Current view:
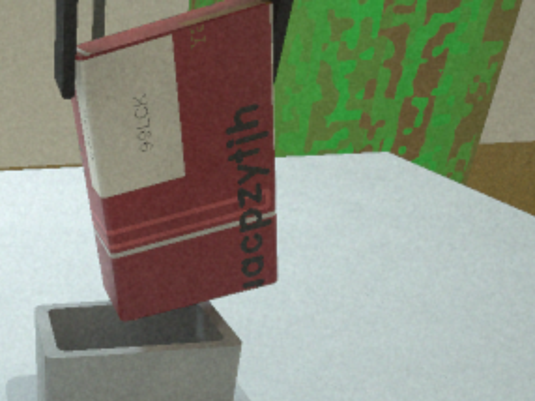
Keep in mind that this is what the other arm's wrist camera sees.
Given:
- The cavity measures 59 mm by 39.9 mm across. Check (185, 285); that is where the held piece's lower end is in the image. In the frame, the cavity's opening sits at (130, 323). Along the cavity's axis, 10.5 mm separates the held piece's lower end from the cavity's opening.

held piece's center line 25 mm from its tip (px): (178, 219)
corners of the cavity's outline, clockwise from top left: (46, 308), (194, 299), (226, 340), (58, 351)
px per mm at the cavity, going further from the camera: 1.1
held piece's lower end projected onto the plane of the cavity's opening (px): (182, 311)
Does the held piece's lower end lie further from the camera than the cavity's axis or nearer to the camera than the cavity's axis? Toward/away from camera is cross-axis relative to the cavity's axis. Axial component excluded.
further
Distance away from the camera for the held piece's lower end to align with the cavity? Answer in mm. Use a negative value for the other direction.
-14
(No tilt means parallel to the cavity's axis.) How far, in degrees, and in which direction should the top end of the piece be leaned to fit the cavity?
10.6° to the right
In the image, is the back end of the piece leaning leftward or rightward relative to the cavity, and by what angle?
Leftward, 10.6°
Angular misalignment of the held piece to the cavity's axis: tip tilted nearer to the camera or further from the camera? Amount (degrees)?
3.9° further
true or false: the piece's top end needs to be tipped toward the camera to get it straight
false
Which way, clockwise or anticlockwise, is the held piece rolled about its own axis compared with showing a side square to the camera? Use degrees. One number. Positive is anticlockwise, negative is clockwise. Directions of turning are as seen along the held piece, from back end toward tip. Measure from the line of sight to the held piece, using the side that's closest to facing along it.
13.7
